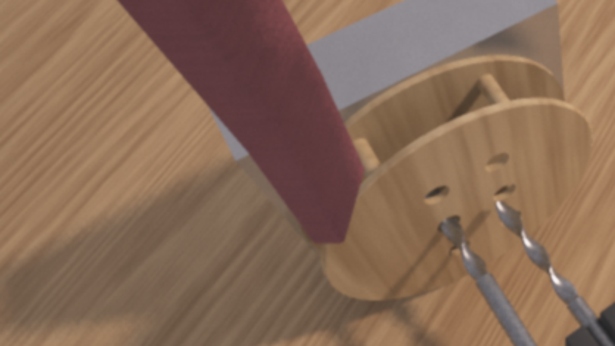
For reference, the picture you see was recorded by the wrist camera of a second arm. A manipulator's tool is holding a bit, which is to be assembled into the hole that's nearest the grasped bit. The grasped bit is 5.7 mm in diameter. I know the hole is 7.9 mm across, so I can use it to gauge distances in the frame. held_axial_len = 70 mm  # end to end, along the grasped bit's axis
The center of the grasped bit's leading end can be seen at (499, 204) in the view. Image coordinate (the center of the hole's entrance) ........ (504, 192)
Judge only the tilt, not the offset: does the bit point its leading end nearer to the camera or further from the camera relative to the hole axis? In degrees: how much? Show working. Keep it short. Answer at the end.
Leading end at (499, 204)
50 mm back along its center line: (597, 332)
If it were straight, that would be at (587, 335)
The difference has a component of 3.9 px further from the camera
At about 0.84 px/mm, that's 3.9 / 0.84 = 4.6 mm
Its back end leans asin(4.6 / 50) = 5° that way, so its leading end points nearer to the camera
Answer: nearer, 5°

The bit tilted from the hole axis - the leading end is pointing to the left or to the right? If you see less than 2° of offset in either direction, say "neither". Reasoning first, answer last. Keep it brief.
Leading end at (499, 204)
50 mm back along its center line: (597, 332)
If it were straight, that would be at (587, 335)
The difference has a component of 9.9 px to the right
At about 3.51 px/mm, that's 9.9 / 3.51 = 2.8 mm
Its back end leans asin(2.8 / 50) = 3° that way, so its leading end points to the left
Answer: left

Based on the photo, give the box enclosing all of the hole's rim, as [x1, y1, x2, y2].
[493, 183, 515, 200]

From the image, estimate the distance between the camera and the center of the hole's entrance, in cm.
23.9 cm

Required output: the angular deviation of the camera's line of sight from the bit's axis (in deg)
70°

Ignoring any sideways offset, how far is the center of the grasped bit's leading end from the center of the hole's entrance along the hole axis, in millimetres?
2.2 mm

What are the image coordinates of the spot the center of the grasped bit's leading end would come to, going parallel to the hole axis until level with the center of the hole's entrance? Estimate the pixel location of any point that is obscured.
(496, 198)
